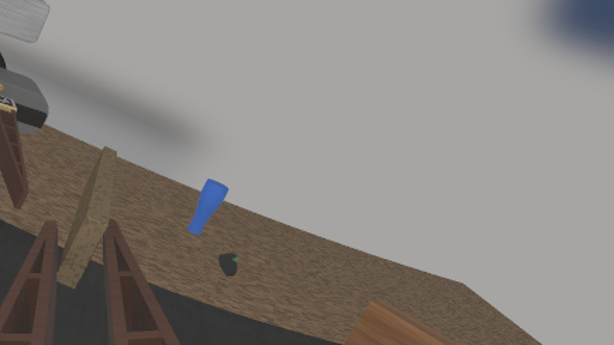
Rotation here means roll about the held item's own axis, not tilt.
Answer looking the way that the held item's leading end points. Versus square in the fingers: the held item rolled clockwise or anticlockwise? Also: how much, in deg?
26° clockwise

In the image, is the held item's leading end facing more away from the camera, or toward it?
Away

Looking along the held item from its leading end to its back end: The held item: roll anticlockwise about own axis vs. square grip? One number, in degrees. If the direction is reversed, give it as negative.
26

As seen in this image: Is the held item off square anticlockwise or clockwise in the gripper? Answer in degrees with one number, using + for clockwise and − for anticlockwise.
26

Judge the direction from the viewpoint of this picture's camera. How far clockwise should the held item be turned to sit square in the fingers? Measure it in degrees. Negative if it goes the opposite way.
-26
